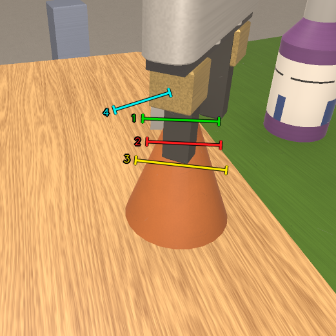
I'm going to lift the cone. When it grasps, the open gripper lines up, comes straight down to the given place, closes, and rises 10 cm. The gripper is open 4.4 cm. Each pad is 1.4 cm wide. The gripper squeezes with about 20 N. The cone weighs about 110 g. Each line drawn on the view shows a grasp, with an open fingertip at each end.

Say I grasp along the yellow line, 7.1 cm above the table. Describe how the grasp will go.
The fingers miss it, and close on air.
